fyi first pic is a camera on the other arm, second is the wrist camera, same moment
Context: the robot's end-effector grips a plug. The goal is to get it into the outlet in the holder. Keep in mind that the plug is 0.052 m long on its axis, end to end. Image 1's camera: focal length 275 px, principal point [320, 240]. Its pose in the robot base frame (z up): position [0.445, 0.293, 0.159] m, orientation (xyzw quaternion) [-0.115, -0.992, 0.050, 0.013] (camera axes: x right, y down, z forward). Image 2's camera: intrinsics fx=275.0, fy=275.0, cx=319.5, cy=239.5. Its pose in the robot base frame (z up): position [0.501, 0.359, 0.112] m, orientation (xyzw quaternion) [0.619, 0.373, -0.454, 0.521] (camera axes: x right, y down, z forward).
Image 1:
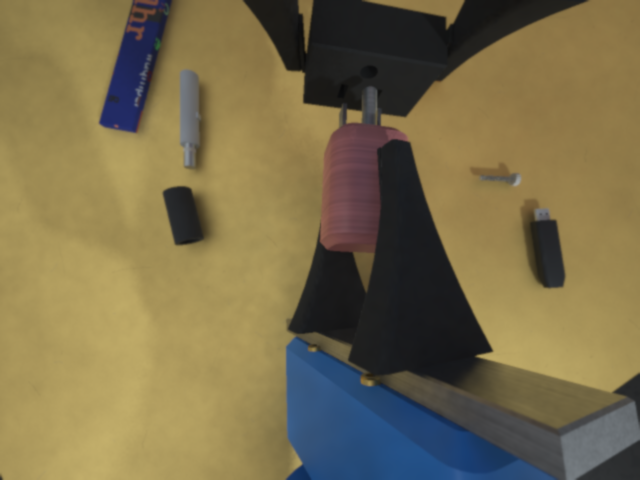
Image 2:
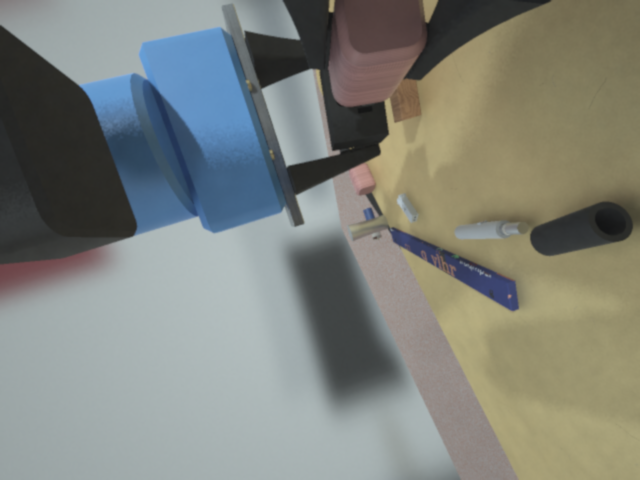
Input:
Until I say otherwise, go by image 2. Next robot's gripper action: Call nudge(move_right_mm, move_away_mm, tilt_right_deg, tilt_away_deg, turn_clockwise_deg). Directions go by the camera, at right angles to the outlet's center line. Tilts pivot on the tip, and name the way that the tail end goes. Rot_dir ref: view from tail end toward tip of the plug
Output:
nudge(0.2, -0.3, 0, 0, 0)
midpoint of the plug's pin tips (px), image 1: [364, 101]
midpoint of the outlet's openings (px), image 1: [363, 84]
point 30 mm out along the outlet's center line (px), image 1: [361, 164]
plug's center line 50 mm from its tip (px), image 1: [361, 241]
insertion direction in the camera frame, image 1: [0.04, -0.99, 0.15]
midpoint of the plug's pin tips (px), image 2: [355, 92]
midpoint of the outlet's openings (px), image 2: [353, 98]
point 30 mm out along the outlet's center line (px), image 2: [364, 67]
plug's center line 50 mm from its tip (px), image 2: [381, 20]
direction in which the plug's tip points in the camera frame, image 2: [-0.03, -0.09, 1.00]
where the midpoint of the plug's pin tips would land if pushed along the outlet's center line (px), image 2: [353, 97]
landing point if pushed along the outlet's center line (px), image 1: [364, 84]
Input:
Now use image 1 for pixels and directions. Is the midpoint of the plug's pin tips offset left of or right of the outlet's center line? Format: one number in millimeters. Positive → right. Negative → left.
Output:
0
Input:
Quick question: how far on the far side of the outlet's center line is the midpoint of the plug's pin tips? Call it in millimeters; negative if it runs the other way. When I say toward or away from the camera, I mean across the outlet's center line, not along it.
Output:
0
